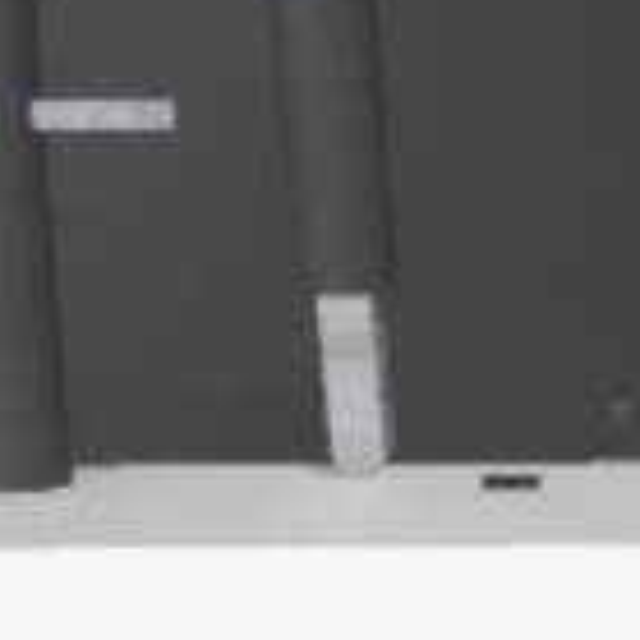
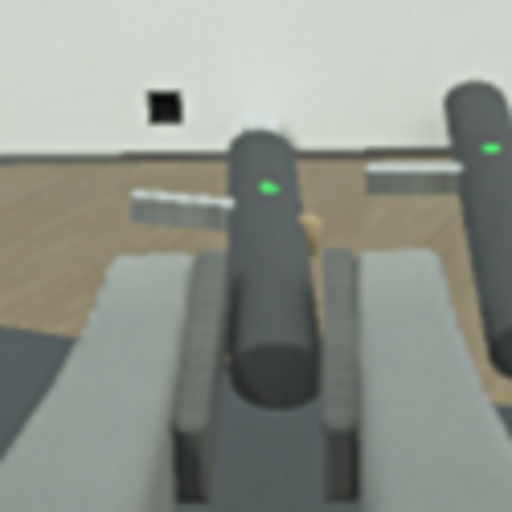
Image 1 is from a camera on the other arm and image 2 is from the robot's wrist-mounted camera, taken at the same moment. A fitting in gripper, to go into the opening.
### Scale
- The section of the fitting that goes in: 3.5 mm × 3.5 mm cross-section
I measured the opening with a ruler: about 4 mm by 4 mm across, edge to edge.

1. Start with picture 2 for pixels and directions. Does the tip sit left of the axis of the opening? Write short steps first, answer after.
Tip at [258, 123], opening at [165, 107]
Gap along the axis ≈ 0.3 mm
Pushed straight in, it lands at [258, 123]
Its miss has a component of 95.1 px right
Scale that way ≈ 9.27 px/mm
Offset = 95.1 / 9.27 = 10.3 mm
Answer: no
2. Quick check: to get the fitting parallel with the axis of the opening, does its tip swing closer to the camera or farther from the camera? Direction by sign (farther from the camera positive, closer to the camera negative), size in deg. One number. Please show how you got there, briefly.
If it were straight, the fitting would be seen about 18° from end-on
It's seen about 13° from end-on
Its back end leans 18 - 13 = 5° closer to the camera, so its tip points farther from the camera
Answer: -5
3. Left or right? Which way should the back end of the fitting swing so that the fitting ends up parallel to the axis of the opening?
left
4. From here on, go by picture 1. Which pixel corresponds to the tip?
[365, 471]
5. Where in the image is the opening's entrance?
[511, 481]
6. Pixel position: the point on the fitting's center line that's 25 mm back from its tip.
[331, 102]
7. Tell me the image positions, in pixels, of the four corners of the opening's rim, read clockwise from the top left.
[482, 474], [540, 474], [540, 489], [481, 489]
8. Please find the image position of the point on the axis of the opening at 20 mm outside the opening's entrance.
[508, 183]
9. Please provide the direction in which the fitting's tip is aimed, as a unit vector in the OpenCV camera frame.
[0.05, 0.90, 0.43]
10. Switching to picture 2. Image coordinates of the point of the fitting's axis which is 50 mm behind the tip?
[269, 260]
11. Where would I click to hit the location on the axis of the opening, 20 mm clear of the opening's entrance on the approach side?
[150, 168]
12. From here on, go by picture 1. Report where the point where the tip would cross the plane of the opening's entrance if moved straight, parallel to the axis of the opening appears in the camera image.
[365, 475]
